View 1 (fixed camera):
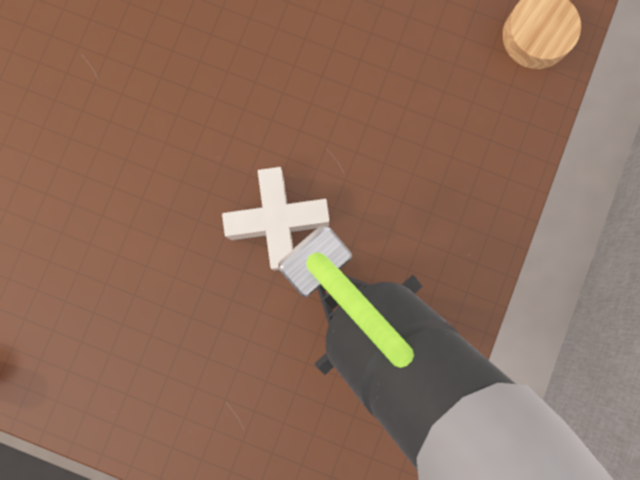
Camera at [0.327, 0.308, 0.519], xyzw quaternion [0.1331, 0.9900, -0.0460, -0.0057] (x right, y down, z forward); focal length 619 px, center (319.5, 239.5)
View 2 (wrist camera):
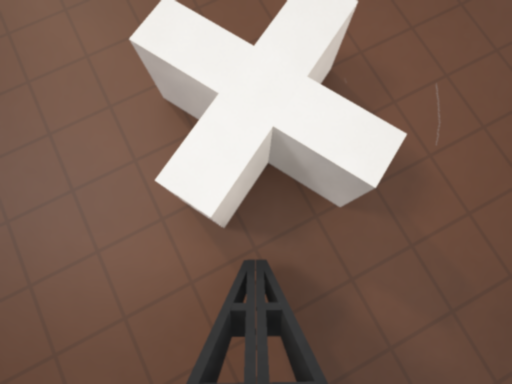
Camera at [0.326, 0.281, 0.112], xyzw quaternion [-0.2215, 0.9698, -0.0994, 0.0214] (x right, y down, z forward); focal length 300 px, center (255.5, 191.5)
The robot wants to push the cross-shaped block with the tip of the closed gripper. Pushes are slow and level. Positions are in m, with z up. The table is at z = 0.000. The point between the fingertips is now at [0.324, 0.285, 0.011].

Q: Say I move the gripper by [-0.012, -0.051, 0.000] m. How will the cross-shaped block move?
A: It slides, and turns counterclockwise by about 25° (seen from above).

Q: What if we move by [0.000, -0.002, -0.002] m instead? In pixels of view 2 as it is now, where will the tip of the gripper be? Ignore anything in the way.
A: [257, 263]
